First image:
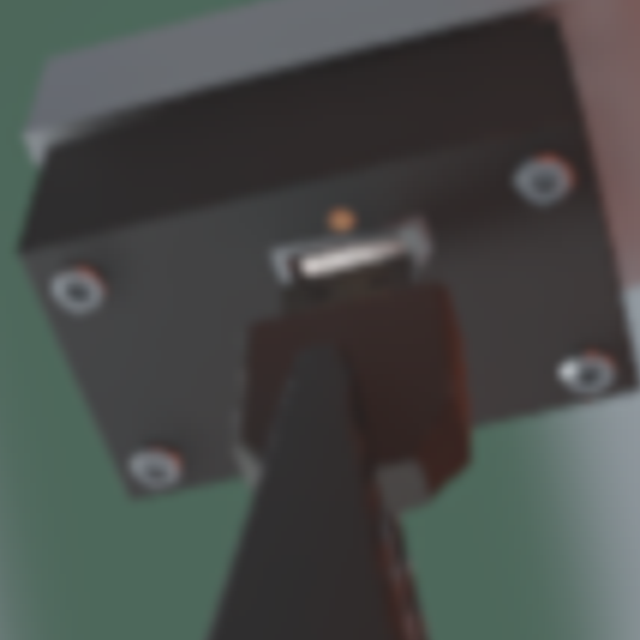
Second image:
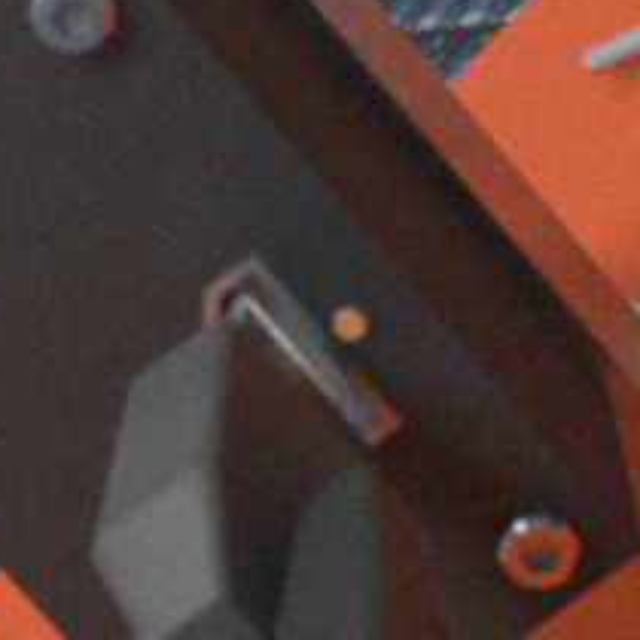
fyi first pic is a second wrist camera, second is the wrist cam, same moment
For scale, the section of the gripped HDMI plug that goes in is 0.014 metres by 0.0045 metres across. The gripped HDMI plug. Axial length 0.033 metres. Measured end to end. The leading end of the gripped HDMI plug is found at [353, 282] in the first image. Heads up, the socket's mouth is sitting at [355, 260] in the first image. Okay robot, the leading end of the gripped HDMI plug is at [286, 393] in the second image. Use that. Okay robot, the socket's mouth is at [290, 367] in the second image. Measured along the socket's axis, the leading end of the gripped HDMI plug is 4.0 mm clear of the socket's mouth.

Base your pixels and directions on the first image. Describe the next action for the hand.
It's lined up and straight, so guide it straight in.
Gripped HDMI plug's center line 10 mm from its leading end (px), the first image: [353, 340]
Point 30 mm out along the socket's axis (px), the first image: [357, 444]
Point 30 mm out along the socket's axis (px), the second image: [270, 631]
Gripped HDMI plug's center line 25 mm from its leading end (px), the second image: [268, 616]
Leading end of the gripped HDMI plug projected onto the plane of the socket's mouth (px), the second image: [288, 365]
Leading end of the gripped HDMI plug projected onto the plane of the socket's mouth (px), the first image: [353, 260]
